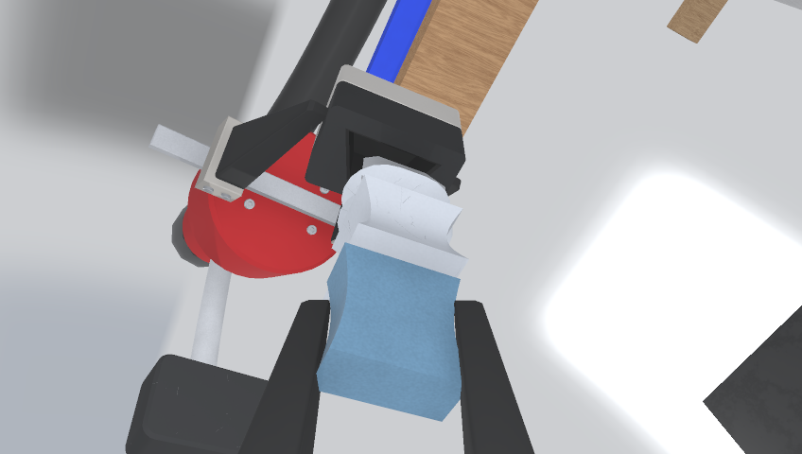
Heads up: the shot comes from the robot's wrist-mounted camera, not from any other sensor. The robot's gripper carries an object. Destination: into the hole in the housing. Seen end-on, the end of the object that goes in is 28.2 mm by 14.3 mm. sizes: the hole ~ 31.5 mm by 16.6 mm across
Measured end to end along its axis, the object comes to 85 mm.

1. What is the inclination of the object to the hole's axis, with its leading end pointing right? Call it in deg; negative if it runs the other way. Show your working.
Leading end at (397, 174)
50 mm back along its center line: (393, 276)
If it were straight, that would be at (393, 276)
The difference has a component of 0.0 px right
At about 3.71 px/mm, that's 0.0 / 3.71 = 0.0 mm
Its tail end leans asin(0.0 / 50) = 0° that way
So: 0
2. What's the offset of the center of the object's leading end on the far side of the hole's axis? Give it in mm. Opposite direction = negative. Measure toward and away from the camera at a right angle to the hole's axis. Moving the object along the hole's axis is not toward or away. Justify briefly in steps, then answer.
Leading end at (397, 174), hole at (384, 168)
Gap along the axis ≈ 0.8 mm
Pushed straight in, it lands at (397, 173)
Its miss has a component of 3.9 px to the far side
Scale that way ≈ 2.49 px/mm
Offset = 3.9 / 2.49 = 1.6 mm
So: 1.6
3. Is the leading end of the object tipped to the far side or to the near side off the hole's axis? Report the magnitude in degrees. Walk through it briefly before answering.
Leading end at (397, 174)
50 mm back along its center line: (393, 276)
If it were straight, that would be at (393, 276)
The difference has a component of 0.0 px to the near side
At about 2.71 px/mm, that's 0.0 / 2.71 = 0.0 mm
Its tail end leans asin(0.0 / 50) = 0° that way
So: 0°
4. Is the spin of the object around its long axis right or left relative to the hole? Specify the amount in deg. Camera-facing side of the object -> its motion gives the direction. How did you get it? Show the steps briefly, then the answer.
Across its leading end, its midline runs from (374, 166) to (419, 182)
Matched to the hole, that would run from (374, 166) to (419, 183)
So it's rolled about 1° left
So: left, 1°
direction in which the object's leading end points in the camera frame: [0.01, -0.62, 0.78]
